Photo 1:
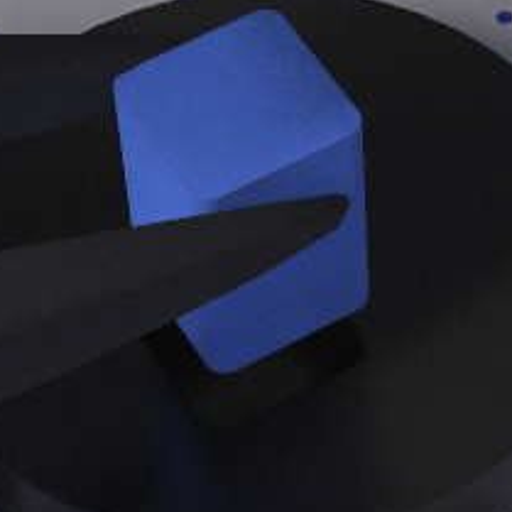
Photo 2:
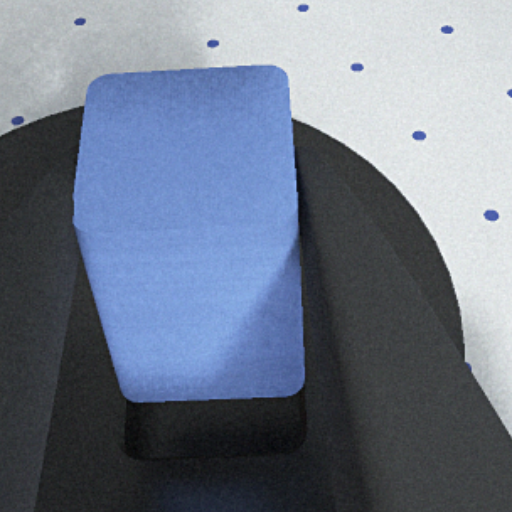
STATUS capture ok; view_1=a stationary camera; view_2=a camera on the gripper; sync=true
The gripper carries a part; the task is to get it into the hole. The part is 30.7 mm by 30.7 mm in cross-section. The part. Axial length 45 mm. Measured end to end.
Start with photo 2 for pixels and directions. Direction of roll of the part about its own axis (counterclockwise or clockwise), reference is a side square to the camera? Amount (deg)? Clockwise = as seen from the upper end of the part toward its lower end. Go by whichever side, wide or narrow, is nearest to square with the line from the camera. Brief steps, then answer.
Across its lower end, its midline runs from (124, 322) to (300, 314)
Square to the camera, that would run from (124, 332) to (299, 304)
So it's rolled about 8° clockwise
So: 8° clockwise

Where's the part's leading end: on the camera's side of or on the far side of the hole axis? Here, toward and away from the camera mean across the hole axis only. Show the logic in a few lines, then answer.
Photo 2: lower end at (212, 318), hole at (212, 371)
Photo 1: lower end at (252, 277), hole at (247, 329)
Let g be the gap along the axis, d the offset away from photo 2's camera, and s the offset to the right in photo 2
s ≈ 1.5 mm
In photo 2 it looks 8.7 mm out along the axis: 0.51 g + 0.86 d - 0.01 s = 8.7
In photo 1 it looks 1.7 mm across the axis (right is positive): 0.84 d + 0.55 s = 1.7
Solving: g = 15.3 mm, d = 1.0 mm
So: Far side

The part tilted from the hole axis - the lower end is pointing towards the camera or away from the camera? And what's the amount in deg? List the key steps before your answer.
Lower end at (212, 318)
30 mm back along its center line: (195, 210)
If it were straight, that would be at (195, 210)
The difference has a component of 0.0 px away from the camera
At about 5.09 px/mm, that's 0.0 / 5.09 = 0.0 mm
Its upper end leans asin(0.0 / 30) = 0° that way
So: 0°

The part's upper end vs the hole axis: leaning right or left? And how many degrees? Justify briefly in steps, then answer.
Lower end at (212, 318)
30 mm back along its center line: (195, 210)
If it were straight, that would be at (195, 210)
The difference has a component of 0.0 px right
At about 6.52 px/mm, that's 0.0 / 6.52 = 0.0 mm
Its upper end leans asin(0.0 / 30) = 0° that way
So: 0°

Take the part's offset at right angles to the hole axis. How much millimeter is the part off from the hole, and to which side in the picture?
1.5 mm to the right

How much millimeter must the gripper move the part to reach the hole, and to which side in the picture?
1.5 mm to the left

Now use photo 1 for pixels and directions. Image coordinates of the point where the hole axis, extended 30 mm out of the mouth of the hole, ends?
(237, 221)

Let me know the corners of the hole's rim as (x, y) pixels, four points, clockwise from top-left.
(124, 306), (280, 230), (371, 353), (211, 433)

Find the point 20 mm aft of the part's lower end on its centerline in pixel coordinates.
(245, 202)

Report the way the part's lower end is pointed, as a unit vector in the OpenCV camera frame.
[0.04, 0.67, 0.74]

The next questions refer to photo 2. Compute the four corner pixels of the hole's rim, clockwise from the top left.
(132, 302), (293, 295), (302, 449), (121, 455)

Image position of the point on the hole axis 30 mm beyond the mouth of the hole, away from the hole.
(196, 275)

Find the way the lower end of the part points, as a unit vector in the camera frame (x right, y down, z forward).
[0.09, 0.71, 0.70]

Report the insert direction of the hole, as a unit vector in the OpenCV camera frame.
[0.09, 0.71, 0.70]

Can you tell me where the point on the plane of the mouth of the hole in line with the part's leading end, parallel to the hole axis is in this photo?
(219, 364)

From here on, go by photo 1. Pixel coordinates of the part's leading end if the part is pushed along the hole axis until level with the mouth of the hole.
(256, 331)
